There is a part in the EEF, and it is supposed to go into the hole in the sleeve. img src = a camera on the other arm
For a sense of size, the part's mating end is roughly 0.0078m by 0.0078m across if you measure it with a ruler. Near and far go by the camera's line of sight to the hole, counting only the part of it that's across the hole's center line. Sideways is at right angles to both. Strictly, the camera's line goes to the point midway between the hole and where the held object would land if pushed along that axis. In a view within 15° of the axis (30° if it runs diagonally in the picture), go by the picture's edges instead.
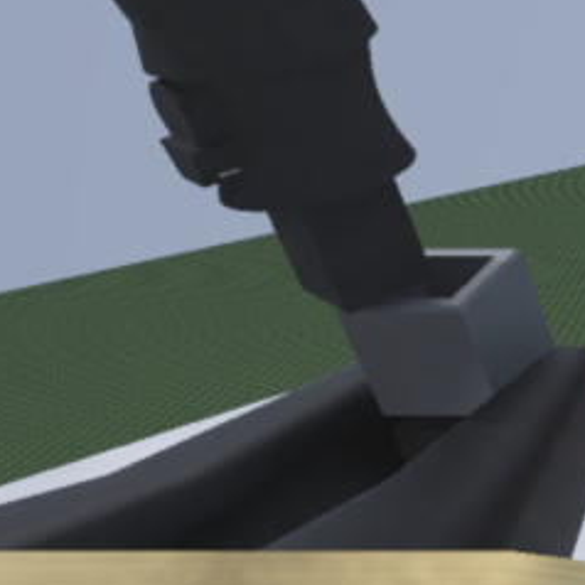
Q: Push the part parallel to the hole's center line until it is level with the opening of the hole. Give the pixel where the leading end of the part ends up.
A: (373, 293)
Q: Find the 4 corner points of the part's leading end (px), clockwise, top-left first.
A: (303, 291), (390, 256), (435, 278), (347, 316)
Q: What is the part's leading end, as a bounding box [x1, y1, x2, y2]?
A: [303, 256, 435, 316]
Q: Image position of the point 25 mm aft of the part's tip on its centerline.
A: (254, 20)
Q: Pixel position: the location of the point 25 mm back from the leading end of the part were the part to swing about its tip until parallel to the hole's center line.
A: (254, 20)
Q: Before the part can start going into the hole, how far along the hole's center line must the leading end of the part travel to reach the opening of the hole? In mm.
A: 1 mm
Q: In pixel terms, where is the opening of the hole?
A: (431, 276)
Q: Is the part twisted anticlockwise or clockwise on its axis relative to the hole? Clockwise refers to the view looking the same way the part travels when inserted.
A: clockwise
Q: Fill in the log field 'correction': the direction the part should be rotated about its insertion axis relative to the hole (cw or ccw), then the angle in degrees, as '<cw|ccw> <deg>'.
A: ccw 32
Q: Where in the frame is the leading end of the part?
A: (370, 285)
